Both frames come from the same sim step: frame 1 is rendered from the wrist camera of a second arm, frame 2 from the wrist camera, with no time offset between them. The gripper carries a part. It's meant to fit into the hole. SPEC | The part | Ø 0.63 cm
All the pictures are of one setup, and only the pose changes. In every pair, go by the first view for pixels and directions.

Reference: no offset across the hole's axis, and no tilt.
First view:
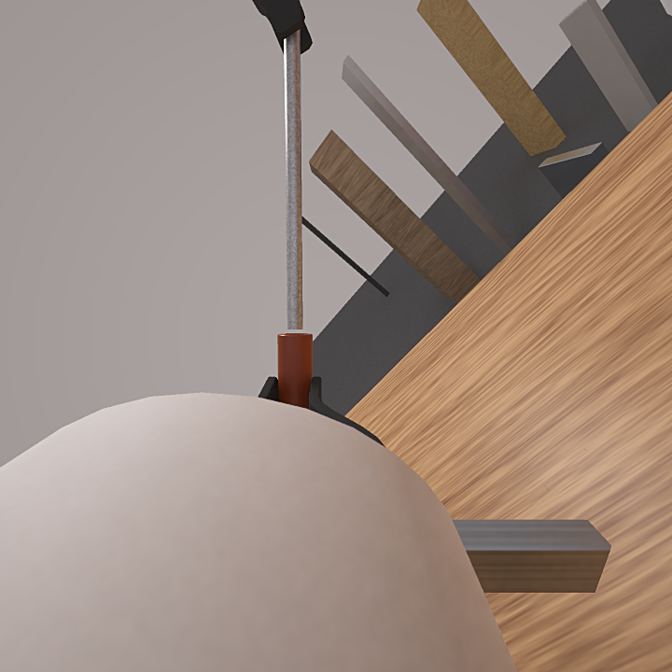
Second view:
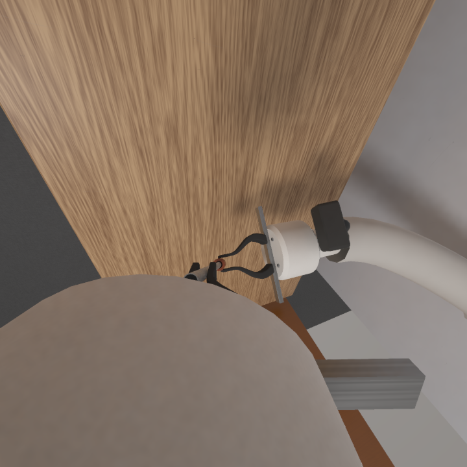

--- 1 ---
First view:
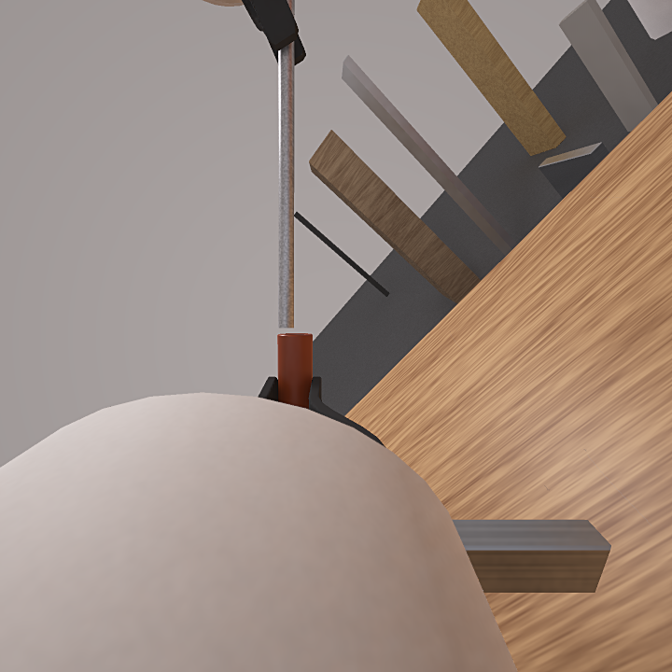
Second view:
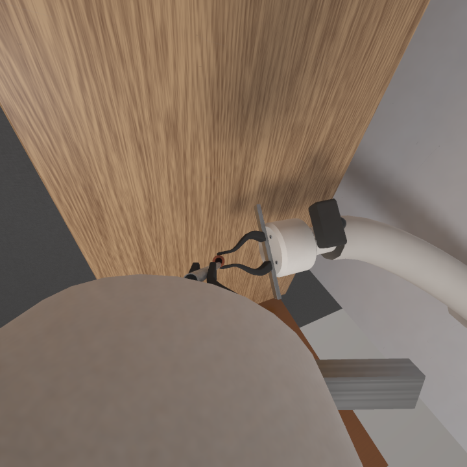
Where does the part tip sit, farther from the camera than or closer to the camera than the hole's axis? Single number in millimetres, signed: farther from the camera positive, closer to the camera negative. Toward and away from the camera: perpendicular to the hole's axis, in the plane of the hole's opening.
1.2
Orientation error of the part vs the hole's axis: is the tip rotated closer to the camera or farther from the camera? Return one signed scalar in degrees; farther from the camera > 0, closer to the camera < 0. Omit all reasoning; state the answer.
-2
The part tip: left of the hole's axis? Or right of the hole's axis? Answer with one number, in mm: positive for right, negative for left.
-3.6
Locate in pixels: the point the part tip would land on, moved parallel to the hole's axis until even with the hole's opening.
(286, 334)

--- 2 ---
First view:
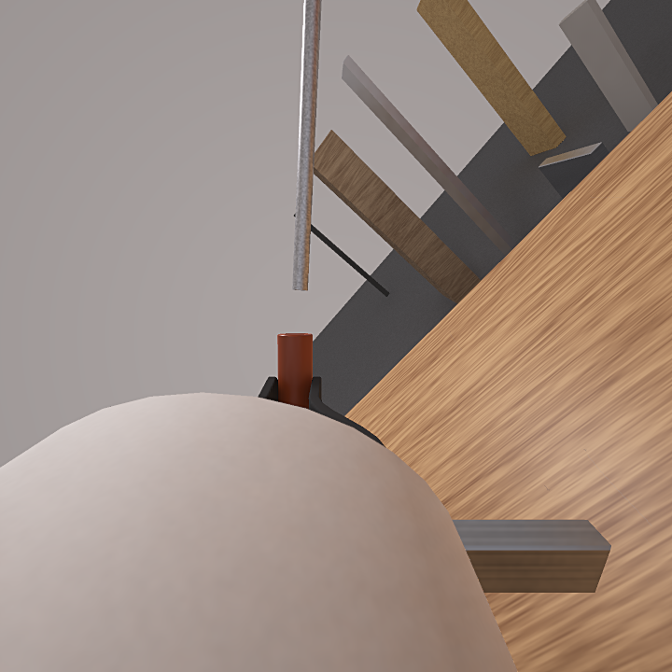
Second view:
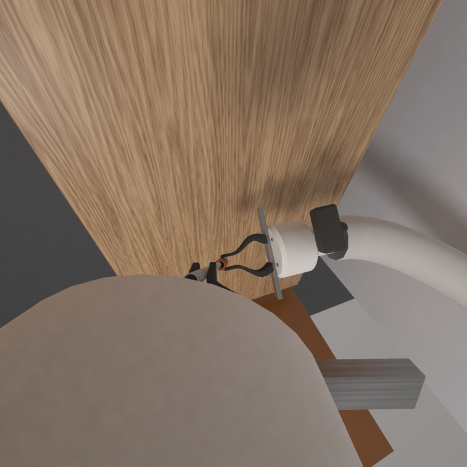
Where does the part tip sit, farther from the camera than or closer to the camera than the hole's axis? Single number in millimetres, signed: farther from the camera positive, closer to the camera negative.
-0.5
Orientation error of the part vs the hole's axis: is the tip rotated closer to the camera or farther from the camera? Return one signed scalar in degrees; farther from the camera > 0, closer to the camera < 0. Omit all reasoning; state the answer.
4
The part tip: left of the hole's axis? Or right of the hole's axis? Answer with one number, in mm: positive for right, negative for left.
2.1
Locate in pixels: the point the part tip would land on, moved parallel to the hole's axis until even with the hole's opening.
(300, 334)
